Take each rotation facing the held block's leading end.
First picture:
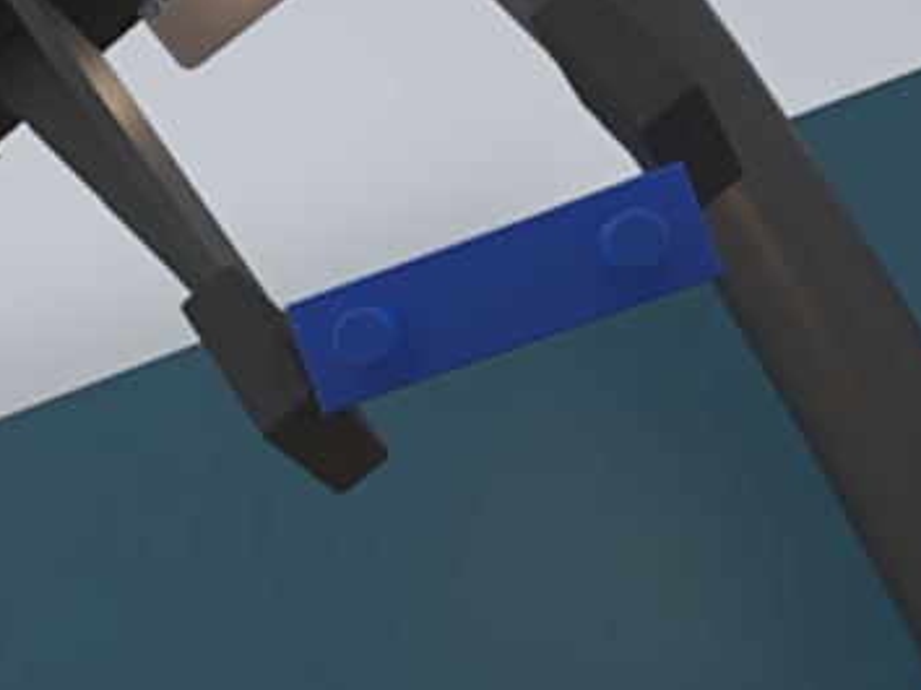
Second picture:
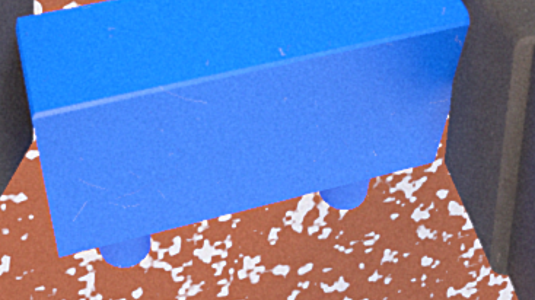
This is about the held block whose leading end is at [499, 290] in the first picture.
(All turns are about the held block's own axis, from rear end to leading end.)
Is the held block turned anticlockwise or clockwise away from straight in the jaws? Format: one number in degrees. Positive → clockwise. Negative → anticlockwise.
19
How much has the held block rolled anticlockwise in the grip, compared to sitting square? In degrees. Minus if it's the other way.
-19
